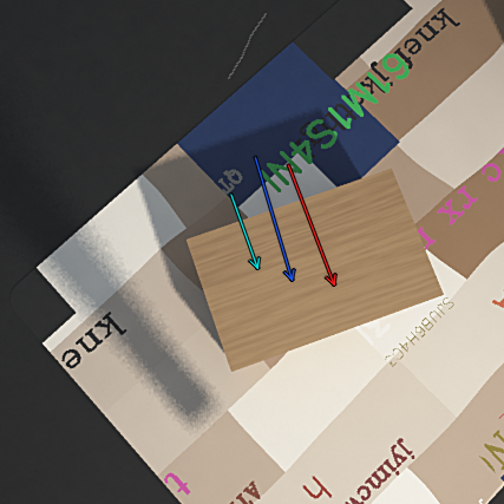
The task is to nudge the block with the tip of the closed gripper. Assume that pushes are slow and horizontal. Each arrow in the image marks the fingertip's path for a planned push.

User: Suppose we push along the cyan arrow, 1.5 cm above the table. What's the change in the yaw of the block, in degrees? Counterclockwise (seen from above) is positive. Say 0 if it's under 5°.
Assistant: 25
